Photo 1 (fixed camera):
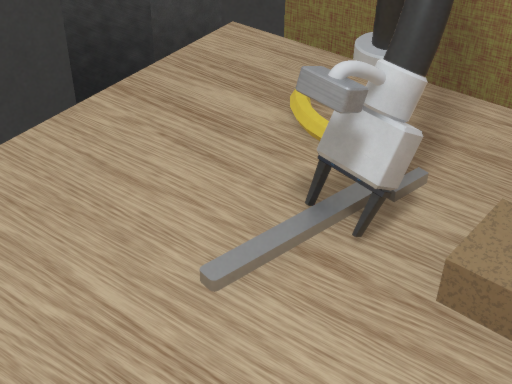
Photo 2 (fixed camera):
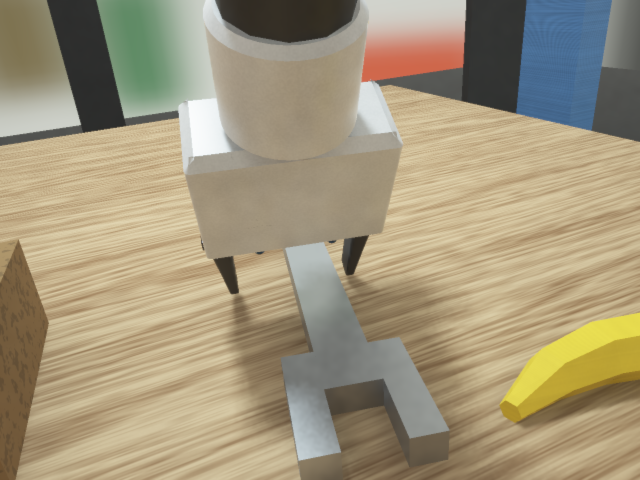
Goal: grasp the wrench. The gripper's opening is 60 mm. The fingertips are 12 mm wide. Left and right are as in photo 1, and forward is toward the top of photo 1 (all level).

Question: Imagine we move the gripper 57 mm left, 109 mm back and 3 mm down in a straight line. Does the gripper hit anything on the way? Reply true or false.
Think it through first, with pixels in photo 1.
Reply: Path of the gripper's tip: (332, 220) to (277, 300)
Height above the table: 7 mm to 4 mm
After 18 mm, a finger hits the wrench at (300, 215).
Answer: true
